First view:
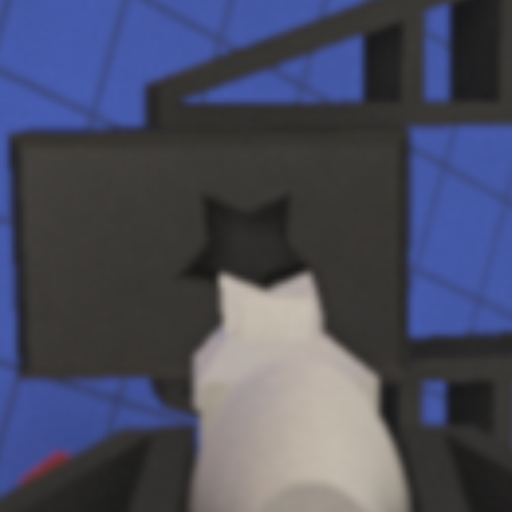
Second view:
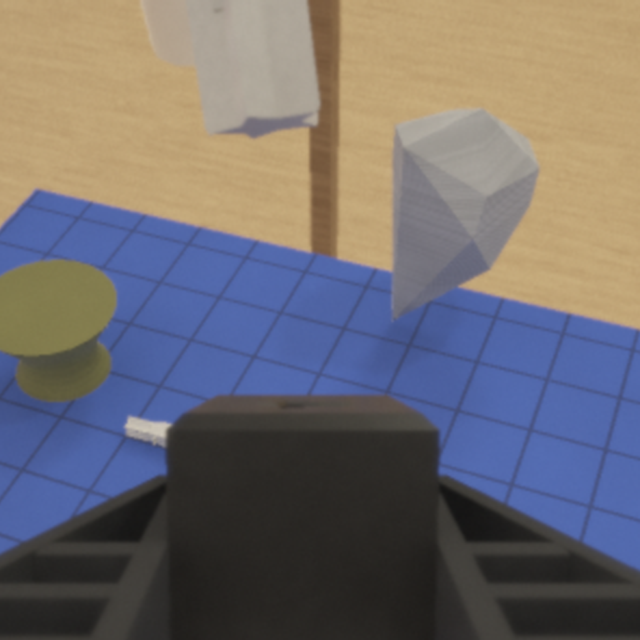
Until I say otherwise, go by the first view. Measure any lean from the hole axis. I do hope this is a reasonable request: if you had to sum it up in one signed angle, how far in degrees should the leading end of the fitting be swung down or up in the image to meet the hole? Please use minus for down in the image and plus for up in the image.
-7.8°
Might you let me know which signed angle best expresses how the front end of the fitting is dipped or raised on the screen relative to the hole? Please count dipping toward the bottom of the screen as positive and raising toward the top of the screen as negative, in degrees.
-7.8°
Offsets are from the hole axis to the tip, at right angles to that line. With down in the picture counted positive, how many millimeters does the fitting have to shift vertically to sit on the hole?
-2.7 mm
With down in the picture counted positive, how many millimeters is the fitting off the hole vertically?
2.7 mm
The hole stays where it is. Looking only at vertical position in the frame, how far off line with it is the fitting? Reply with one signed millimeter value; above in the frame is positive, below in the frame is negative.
-2.7 mm
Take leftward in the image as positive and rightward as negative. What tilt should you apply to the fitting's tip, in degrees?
-1.9°
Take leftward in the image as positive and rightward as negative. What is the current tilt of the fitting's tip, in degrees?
1.9°
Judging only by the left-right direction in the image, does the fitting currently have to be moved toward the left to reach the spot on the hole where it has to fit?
Yes
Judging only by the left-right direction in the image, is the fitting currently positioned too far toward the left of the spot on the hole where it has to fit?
No
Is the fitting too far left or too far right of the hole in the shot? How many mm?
Right, 1.2 mm
